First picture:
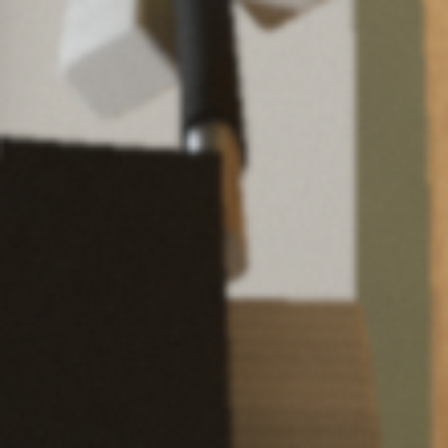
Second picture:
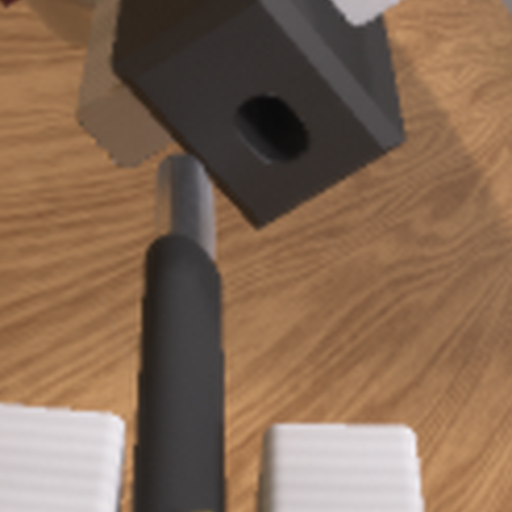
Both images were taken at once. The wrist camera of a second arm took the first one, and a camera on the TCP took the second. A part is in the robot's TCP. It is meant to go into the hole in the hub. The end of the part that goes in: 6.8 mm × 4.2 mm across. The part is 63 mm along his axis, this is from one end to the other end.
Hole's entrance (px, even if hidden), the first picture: [102, 253]
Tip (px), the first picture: [221, 256]
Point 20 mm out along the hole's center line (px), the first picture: [113, 108]
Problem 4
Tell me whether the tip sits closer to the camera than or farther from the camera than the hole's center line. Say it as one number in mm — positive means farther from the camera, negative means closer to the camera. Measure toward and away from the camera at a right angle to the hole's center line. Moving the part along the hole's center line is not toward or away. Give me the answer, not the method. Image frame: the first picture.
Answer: 0.3
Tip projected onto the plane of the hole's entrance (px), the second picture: [185, 179]
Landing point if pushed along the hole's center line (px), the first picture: [221, 258]
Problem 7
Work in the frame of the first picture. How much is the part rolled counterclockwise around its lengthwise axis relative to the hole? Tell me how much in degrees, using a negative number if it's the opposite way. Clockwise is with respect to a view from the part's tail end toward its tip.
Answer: -16.2
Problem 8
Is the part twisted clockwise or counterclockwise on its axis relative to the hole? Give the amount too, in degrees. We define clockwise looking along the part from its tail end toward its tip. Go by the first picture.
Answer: Clockwise, 16.2 degrees
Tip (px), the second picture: [185, 181]
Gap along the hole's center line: 0.2 mm
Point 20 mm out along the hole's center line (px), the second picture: [276, 268]
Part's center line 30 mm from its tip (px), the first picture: [208, 52]
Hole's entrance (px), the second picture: [272, 130]
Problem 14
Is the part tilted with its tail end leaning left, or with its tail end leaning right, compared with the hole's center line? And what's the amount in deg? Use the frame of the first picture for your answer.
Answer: Left, 1.2 degrees
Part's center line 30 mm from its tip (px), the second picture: [181, 406]
